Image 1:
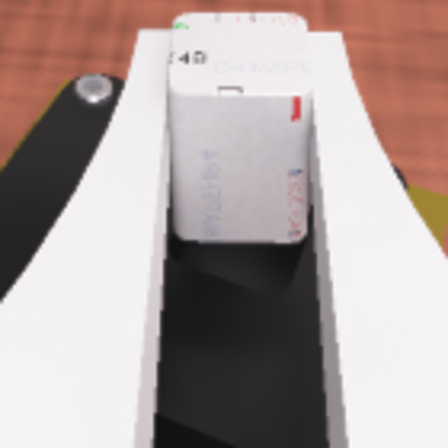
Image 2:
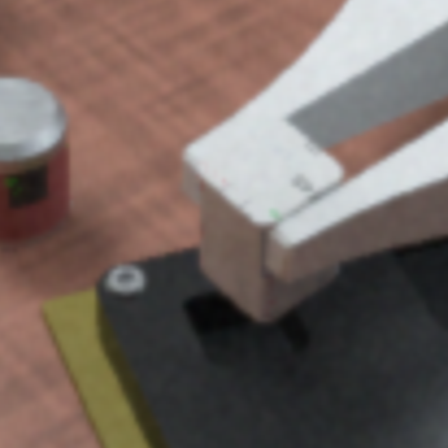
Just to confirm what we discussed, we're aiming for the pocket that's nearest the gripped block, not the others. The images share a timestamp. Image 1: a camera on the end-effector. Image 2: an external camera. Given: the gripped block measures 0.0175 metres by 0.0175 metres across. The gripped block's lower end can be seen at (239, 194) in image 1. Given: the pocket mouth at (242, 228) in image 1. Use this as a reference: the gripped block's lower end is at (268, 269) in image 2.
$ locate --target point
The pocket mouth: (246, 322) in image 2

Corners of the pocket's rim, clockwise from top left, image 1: (206, 165), (320, 202), (284, 301), (160, 255)
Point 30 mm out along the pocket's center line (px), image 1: (255, 75)
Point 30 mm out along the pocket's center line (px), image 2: (253, 188)
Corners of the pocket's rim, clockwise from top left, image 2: (177, 299), (276, 274), (316, 346), (215, 372)
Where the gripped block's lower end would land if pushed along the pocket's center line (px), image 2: (265, 317)
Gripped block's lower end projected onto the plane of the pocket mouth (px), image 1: (235, 247)
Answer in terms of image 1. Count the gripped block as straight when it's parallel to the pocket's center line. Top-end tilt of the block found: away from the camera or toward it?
The top end is tilted 5° away from the camera.
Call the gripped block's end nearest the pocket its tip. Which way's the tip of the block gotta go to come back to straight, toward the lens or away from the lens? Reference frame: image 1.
Away
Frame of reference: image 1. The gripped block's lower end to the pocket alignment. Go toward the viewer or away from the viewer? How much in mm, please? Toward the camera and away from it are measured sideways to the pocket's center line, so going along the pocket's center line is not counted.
3 mm away
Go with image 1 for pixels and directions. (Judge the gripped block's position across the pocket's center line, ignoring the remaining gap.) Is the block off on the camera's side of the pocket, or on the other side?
the camera's side
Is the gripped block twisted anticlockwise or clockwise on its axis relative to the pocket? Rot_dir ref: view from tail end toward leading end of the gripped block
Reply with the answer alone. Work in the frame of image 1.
Anticlockwise
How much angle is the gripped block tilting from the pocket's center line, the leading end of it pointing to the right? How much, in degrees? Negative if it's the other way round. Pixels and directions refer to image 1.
+3
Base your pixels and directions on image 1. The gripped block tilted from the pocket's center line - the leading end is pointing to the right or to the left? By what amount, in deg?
3° right
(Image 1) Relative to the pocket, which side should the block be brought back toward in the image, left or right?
Right
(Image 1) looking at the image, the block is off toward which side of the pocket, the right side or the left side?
the left side
